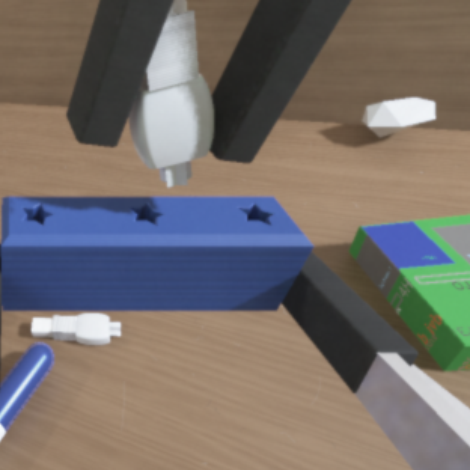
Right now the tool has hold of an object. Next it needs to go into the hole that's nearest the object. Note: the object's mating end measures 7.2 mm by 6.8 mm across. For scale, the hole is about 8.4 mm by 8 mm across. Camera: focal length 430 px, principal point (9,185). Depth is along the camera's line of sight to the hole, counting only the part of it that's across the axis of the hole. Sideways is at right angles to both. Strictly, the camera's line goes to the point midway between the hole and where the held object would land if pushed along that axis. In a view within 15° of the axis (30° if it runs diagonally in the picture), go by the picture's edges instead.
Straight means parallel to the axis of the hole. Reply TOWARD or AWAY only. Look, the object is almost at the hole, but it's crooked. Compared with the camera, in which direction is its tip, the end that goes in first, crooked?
TOWARD
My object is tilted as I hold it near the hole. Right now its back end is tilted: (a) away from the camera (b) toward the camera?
a
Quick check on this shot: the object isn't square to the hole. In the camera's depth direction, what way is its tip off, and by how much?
Toward the camera, 4°
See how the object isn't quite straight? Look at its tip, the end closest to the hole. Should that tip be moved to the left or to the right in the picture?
Left
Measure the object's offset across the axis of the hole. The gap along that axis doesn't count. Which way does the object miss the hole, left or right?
right
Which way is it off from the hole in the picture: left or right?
Right
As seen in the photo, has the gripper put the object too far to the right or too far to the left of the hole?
It has put it too far to the right.
